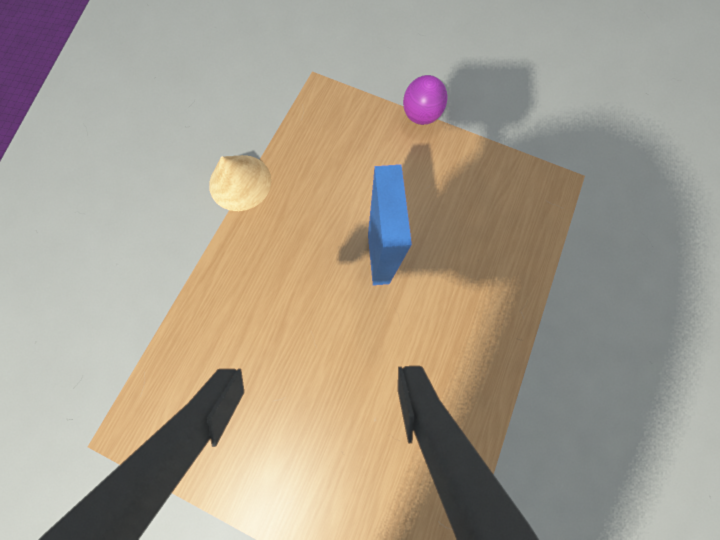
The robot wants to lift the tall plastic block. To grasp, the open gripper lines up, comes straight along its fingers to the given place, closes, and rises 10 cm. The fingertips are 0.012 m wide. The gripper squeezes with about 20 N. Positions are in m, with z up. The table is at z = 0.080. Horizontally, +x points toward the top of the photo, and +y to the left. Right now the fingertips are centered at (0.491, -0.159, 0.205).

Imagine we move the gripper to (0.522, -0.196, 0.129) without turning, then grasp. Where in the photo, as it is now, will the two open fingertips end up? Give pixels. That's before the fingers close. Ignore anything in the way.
(343, 317) and (436, 316)

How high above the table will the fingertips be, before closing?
0.049 m

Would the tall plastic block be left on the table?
Yes.
